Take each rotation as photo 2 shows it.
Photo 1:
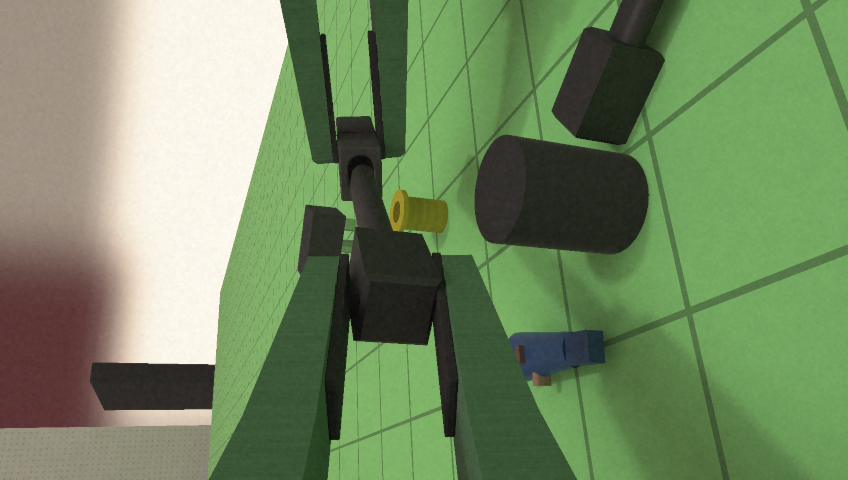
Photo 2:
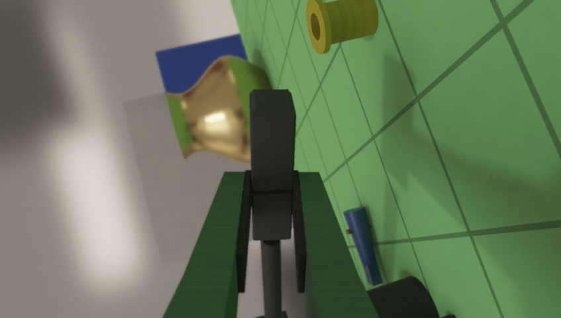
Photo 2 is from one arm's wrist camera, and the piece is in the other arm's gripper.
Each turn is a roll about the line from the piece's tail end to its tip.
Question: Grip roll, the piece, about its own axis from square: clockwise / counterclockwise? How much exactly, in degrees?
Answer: counterclockwise, 10°
